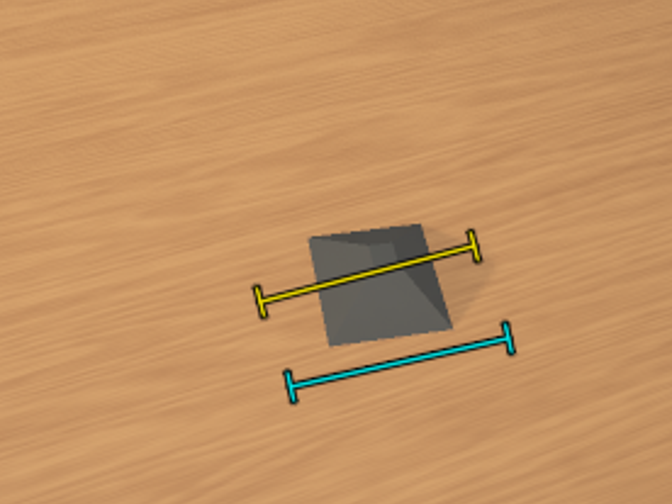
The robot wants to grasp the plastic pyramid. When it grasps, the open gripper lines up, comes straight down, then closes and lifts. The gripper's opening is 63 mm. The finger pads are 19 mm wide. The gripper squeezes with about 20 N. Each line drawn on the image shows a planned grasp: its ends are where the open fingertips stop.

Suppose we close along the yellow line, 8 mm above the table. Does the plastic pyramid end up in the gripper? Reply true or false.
false
